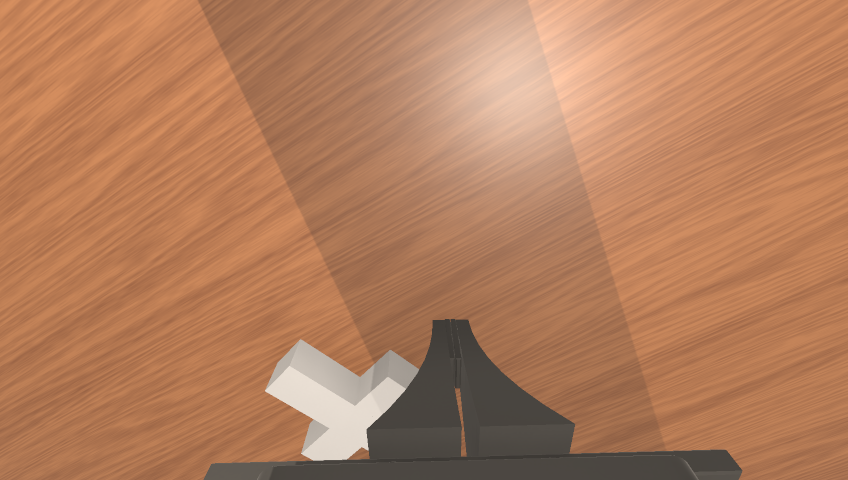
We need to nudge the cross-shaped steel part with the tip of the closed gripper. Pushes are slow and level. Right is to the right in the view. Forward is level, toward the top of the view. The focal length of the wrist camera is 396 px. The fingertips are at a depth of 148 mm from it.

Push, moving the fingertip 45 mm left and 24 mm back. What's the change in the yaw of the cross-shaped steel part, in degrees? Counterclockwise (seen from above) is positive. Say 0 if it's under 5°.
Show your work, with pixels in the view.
The push goes from (449, 332) to (334, 382).
In the view, it goes mostly left.
The center of mass is at (360, 411).
The push's line passes above the center of mass.
Pushing left, above the center of mass, turns it counterclockwise.
Answer: 41
